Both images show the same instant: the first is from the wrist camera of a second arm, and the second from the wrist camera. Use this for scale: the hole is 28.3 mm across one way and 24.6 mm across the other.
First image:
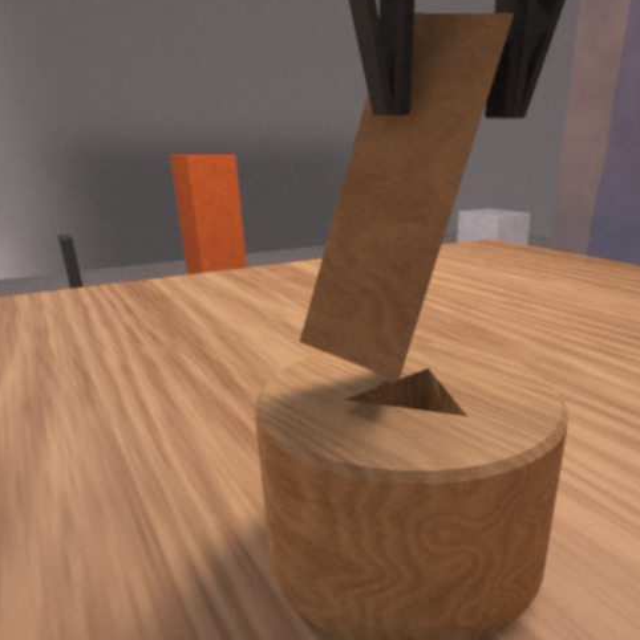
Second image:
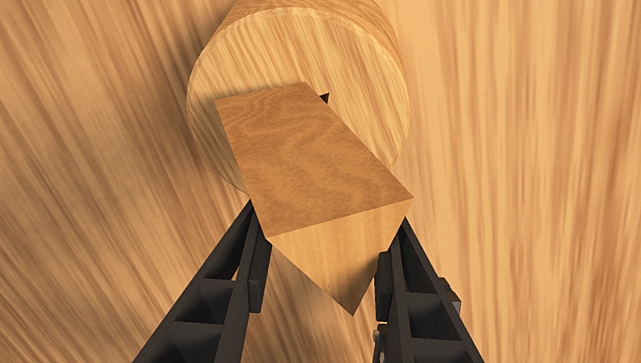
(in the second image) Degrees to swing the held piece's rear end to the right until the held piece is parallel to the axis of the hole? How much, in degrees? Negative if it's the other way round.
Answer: -18
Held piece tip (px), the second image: x=264, y=115
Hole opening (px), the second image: x=297, y=127
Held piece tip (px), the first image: x=364, y=361
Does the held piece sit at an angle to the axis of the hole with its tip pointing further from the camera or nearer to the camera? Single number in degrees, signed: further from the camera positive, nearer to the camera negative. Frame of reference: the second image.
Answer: 12
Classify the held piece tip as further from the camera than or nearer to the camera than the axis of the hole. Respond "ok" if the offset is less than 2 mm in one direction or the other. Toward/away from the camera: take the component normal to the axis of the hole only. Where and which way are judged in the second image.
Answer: Nearer
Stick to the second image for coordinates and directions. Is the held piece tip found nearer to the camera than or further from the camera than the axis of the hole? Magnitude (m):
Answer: Nearer, 0.0048 m
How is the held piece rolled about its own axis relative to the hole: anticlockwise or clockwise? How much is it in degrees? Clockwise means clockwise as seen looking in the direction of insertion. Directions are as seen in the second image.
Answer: Clockwise, 16 degrees
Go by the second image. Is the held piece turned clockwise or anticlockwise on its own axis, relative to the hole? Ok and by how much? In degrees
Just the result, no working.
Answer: Clockwise, 16 degrees
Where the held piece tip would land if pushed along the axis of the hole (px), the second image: x=267, y=106
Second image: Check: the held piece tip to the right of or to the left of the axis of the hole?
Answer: Left
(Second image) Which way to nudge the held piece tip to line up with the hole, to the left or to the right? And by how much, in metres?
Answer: Right, 0.0108 m
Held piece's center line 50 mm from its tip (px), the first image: x=429, y=147
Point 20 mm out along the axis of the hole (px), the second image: x=290, y=161
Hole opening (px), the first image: x=413, y=393
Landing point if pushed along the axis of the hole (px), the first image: x=365, y=386
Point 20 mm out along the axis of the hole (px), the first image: x=415, y=310
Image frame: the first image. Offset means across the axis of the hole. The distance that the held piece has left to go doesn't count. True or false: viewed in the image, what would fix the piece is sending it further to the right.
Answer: True
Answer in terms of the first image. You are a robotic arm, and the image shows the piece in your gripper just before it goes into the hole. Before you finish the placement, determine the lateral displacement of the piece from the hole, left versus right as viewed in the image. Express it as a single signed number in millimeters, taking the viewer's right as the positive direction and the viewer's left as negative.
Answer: -11.4 mm
